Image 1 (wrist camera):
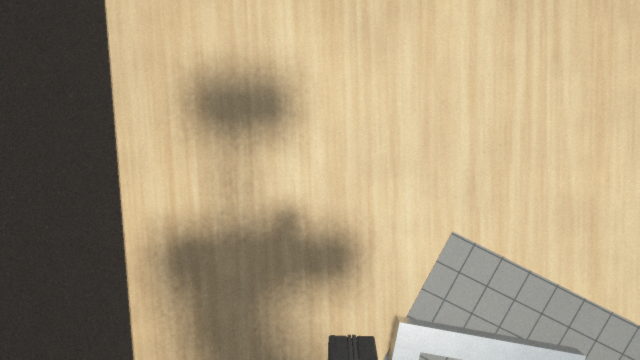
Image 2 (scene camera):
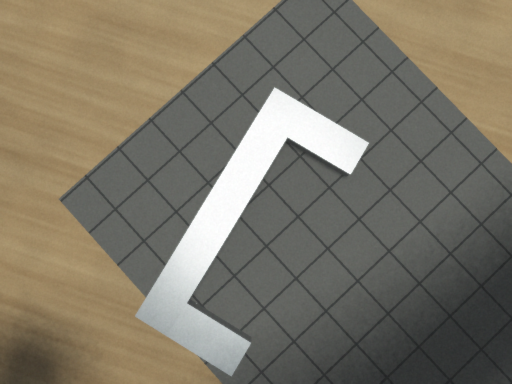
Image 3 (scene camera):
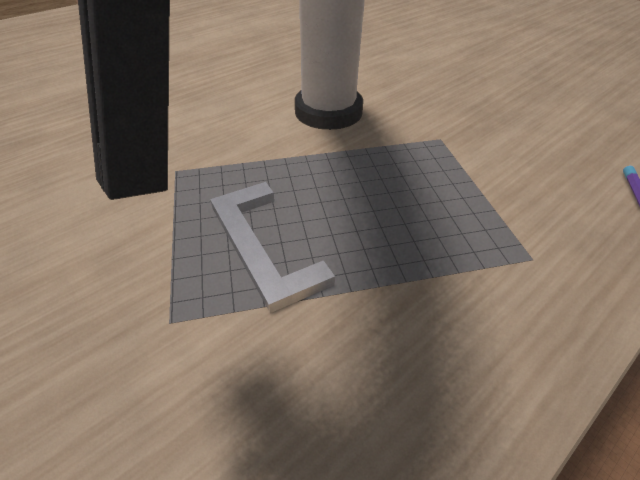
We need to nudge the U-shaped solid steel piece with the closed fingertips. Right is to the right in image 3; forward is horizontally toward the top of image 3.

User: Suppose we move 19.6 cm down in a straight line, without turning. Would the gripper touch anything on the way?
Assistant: Yes
